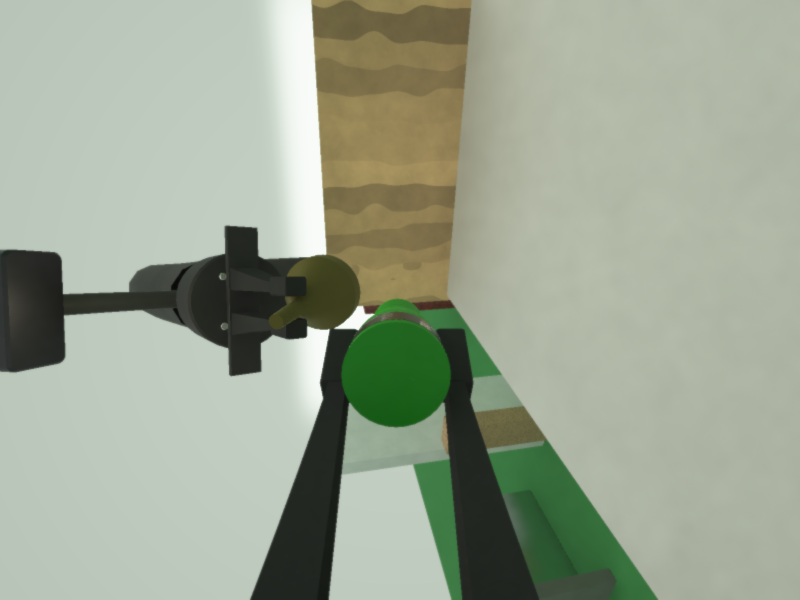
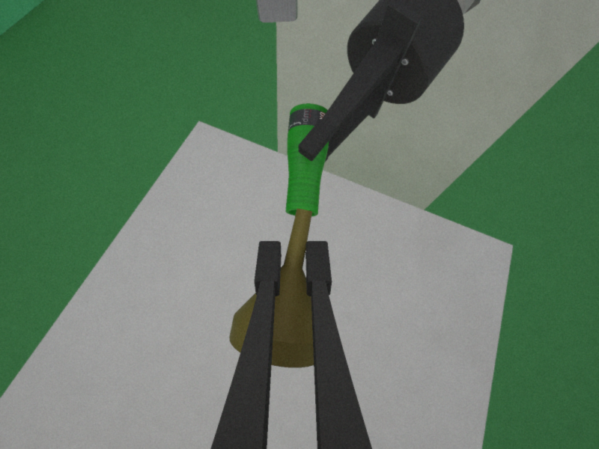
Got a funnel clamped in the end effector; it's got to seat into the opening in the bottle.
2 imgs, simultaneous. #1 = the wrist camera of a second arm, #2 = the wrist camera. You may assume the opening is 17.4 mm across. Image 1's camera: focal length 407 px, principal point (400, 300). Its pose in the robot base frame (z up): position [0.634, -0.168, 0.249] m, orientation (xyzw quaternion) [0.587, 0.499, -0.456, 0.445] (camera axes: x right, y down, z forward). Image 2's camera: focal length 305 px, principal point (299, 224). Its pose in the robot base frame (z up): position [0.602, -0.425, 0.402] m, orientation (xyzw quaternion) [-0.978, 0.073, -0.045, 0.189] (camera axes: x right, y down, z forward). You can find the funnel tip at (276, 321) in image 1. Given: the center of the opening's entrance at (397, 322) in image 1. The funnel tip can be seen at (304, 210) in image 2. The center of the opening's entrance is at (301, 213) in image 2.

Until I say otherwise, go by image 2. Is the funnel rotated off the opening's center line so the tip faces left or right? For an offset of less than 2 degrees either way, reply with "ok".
Right
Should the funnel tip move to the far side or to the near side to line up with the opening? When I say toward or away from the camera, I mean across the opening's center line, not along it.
Far side
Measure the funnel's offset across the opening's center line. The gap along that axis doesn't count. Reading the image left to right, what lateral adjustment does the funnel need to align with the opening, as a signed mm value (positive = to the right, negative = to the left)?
-2 mm
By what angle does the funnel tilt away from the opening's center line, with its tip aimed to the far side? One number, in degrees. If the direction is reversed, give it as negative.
-11
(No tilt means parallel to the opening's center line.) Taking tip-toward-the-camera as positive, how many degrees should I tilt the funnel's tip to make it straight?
-11 degrees
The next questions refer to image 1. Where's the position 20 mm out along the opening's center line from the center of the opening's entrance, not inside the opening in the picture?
(397, 314)
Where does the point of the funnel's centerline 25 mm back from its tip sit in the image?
(298, 307)
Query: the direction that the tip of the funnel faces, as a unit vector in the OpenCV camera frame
[-0.19, 0.25, -0.95]
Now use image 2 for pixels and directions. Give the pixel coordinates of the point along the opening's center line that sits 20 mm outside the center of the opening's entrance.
(299, 243)
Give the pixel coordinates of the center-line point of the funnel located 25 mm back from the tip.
(294, 261)
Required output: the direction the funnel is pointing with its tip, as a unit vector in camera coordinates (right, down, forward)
[0.20, -0.98, 0.00]
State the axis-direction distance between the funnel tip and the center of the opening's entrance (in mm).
12
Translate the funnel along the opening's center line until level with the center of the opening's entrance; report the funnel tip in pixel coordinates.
(306, 186)
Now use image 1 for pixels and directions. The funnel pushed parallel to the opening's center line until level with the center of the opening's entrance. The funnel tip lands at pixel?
(267, 327)
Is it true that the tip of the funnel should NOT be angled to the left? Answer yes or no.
yes
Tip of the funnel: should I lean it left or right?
Right.
